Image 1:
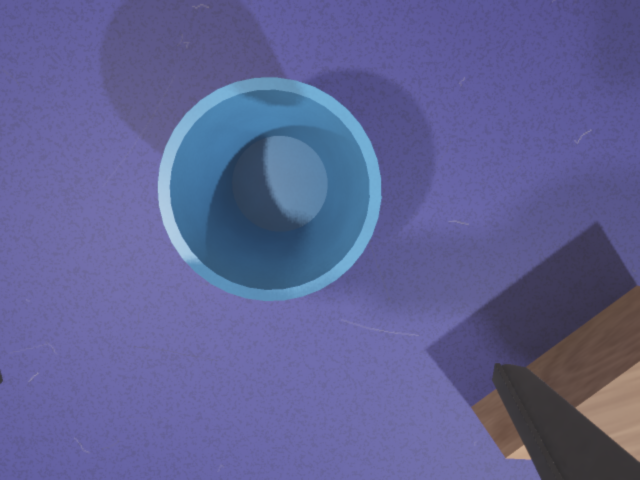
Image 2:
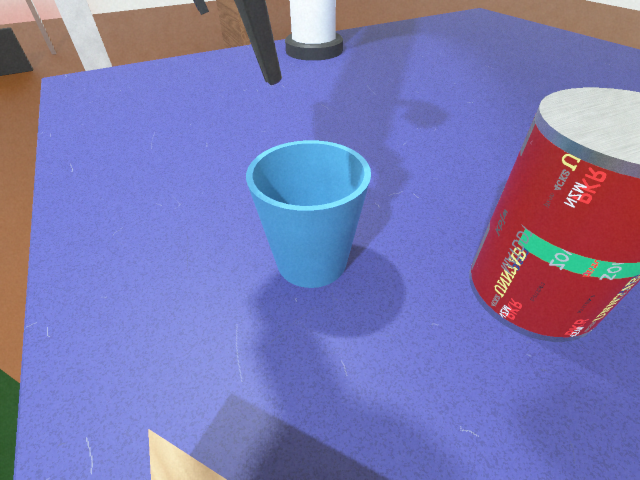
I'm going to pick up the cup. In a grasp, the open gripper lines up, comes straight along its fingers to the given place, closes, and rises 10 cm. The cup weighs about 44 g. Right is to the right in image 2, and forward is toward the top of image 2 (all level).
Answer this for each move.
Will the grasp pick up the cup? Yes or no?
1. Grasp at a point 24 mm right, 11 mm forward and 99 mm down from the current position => Yes
